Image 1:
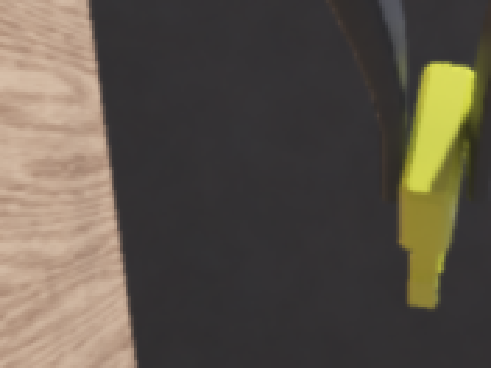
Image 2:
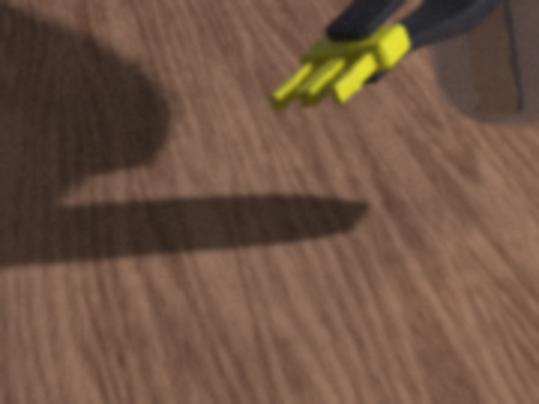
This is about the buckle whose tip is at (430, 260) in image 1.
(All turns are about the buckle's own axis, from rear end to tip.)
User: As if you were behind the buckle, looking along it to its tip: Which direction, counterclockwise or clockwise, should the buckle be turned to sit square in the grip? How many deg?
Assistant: counterclockwise, 9.4°
